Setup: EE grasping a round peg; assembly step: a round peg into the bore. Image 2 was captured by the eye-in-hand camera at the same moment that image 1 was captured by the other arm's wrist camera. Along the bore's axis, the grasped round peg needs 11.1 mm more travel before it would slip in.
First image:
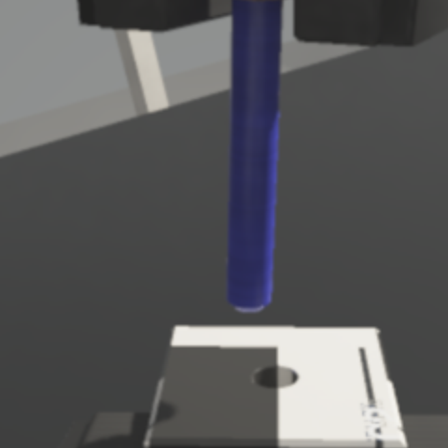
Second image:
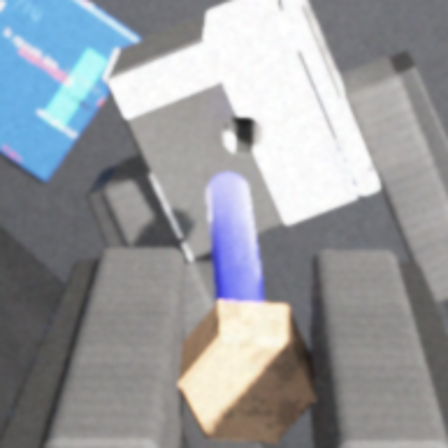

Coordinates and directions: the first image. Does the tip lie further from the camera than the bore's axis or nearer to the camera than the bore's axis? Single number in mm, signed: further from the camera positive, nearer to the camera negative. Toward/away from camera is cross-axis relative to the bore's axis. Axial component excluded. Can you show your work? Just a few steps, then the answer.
The first image: tip at (248, 304), bore at (275, 376)
The second image: tip at (227, 188), bore at (243, 135)
Let g be the gap along the axis, d the offset away from the first image's camera, and s the offset to the right in the first image
s ≈ -3.3 mm
In the first image it looks 8.5 mm out along the axis: 0.88 g + 0.48 d + 0.01 s = 8.5
In the second image it looks 7.1 mm out along the axis: 0.33 g - 0.86 d - 0.39 s = 7.1
Solving: g = 11.1 mm, d = -2.5 mm
=> -2.5

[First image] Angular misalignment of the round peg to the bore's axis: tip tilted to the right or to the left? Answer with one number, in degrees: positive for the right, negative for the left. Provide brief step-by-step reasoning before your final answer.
Tip at (248, 304)
30 mm back along its center line: (255, 54)
If it were straight, that would be at (247, 47)
The difference has a component of 8.4 px to the right
At about 9.51 px/mm, that's 8.4 / 9.51 = 0.9 mm
Its back end leans asin(0.9 / 30) = 2° that way, so its tip points to the left
=> -2

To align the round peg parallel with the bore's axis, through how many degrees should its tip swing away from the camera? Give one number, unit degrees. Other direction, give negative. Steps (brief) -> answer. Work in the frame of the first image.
Tip at (248, 304)
30 mm back along its center line: (255, 54)
If it were straight, that would be at (247, 47)
The difference has a component of 4.6 px nearer to the camera
At about 1.49 px/mm, that's 4.6 / 1.49 = 3.1 mm
Its back end leans asin(3.1 / 30) = 6° that way, so its tip points further from the camera
=> -6
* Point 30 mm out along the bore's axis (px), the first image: (277, 143)
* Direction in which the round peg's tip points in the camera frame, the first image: [-0.03, 0.88, 0.48]
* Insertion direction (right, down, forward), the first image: [0.00, 0.92, 0.38]
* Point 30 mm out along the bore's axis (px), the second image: (242, 221)
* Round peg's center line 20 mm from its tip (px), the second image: (235, 266)
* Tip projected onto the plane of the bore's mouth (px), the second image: (228, 159)
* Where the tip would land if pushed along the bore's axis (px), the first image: (248, 386)

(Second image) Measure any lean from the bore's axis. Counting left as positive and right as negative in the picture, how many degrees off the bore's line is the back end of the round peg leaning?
-4°

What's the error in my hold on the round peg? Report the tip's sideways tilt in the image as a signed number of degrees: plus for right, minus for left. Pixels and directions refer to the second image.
-4°
